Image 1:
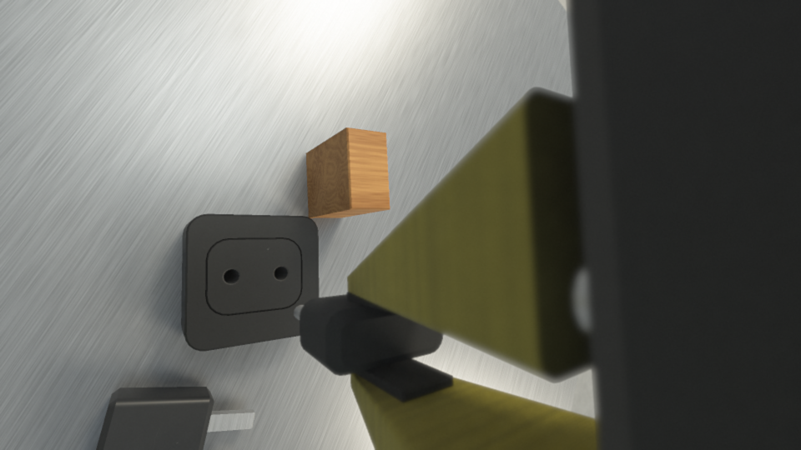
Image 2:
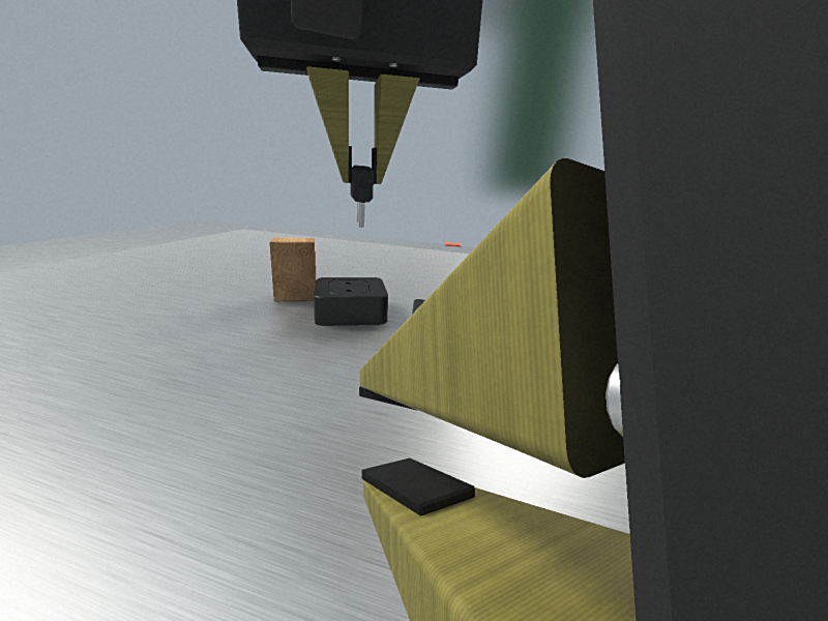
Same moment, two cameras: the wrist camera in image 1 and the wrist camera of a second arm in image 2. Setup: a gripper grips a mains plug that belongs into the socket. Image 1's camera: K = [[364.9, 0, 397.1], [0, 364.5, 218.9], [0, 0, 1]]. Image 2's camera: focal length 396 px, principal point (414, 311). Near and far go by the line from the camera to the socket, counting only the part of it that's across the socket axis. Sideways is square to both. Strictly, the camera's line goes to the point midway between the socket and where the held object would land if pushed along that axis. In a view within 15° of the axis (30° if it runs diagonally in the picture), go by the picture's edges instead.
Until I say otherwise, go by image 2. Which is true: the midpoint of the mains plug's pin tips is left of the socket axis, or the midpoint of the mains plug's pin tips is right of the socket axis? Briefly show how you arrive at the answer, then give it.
Tip at (360, 224), socket at (348, 286)
Gap along the axis ≈ 43.2 mm
Pushed straight in, it lands at (360, 281)
Its miss has a component of 11.3 px right
Scale that way ≈ 1.35 px/mm
Offset = 11.3 / 1.35 = 8.4 mm
So: Right
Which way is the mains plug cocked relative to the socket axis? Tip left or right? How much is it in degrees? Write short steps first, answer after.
Tip at (360, 224)
30 mm back along its center line: (361, 181)
If it were straight, that would be at (360, 181)
The difference has a component of 1.0 px right
At about 1.44 px/mm, that's 1.0 / 1.44 = 0.7 mm
Its rear end leans asin(0.7 / 30) = 1° that way, so its tip points left
So: Left, 1°
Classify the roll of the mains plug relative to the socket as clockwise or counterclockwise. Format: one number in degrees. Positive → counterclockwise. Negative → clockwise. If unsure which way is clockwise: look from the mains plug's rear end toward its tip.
1
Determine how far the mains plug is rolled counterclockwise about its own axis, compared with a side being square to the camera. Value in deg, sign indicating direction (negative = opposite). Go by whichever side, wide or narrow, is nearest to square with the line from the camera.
5
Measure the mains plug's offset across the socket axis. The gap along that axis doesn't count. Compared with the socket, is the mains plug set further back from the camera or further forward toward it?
Further back
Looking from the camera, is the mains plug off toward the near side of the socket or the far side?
Far side
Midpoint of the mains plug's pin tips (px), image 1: (329, 307)
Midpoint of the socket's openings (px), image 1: (257, 274)
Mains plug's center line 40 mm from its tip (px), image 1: (395, 335)
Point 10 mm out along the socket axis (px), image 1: (263, 276)
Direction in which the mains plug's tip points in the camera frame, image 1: [-0.53, 0.05, 0.84]
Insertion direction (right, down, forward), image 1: [-0.55, 0.07, 0.83]
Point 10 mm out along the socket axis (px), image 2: (348, 273)
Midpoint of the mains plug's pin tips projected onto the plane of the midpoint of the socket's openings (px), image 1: (288, 294)
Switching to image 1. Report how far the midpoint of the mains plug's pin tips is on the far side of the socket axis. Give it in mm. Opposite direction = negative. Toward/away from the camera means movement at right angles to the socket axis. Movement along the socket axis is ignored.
14.9
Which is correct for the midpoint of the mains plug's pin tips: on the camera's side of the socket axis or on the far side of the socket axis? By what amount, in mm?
Far side, 14.9 mm
